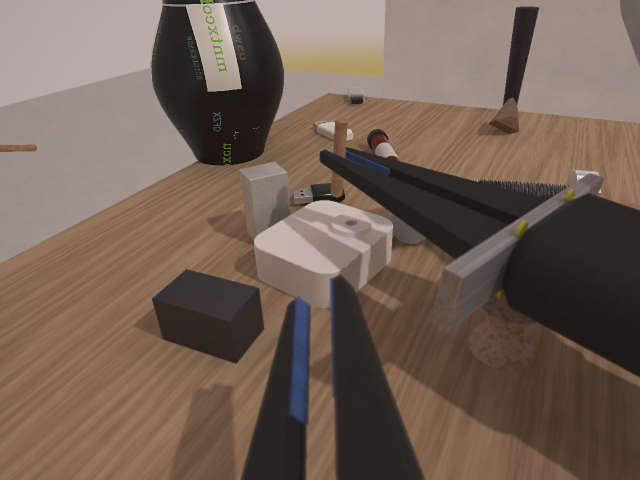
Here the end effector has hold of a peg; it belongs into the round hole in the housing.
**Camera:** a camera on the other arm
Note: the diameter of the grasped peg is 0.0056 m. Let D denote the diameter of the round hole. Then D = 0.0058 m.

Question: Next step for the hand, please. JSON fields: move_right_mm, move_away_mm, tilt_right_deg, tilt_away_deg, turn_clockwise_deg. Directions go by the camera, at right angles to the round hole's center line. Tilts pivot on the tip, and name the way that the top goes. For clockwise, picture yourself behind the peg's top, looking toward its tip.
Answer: {"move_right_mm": 7.0, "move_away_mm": -0.1, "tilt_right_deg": -4, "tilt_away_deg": 1, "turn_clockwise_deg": 0}
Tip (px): (336, 195)
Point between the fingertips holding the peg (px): (328, 152)
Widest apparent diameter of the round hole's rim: 12 px
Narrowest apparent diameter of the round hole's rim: 6 px
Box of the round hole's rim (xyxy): [345, 219, 357, 225]
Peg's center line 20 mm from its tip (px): (339, 155)
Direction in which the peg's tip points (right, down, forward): [-0.04, 0.85, 0.53]
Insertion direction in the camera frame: [0.03, 0.86, 0.52]
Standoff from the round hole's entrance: 15 mm
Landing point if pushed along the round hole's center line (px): (336, 222)
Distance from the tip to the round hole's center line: 7 mm
